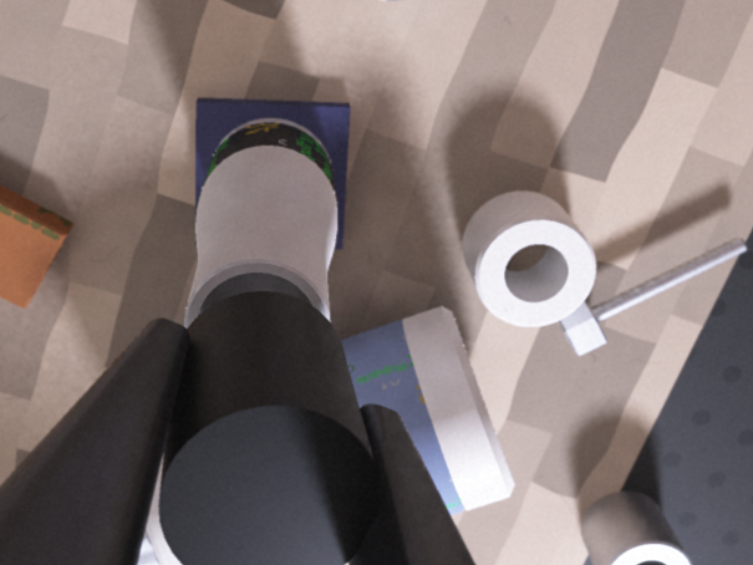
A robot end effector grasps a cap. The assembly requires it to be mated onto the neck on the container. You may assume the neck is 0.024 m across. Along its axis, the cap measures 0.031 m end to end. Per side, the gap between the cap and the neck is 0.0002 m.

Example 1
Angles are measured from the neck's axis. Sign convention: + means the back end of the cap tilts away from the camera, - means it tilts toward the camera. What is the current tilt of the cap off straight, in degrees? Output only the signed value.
-2
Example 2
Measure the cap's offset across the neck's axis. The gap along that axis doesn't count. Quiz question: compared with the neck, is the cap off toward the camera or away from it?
Away from it
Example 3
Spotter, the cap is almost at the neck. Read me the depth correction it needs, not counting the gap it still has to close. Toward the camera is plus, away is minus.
+4 mm
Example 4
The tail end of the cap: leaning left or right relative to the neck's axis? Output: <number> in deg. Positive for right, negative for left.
5
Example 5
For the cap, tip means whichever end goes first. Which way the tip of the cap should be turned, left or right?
It should be turned to the right.
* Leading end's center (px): [259, 369]
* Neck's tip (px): [257, 327]
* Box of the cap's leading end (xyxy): [173, 290, 344, 443]
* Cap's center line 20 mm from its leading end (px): [266, 447]
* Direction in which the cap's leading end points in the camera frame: [-0.11, -0.25, 0.96]
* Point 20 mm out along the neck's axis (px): [250, 399]
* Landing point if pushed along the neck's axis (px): [261, 348]
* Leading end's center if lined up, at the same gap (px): [255, 347]
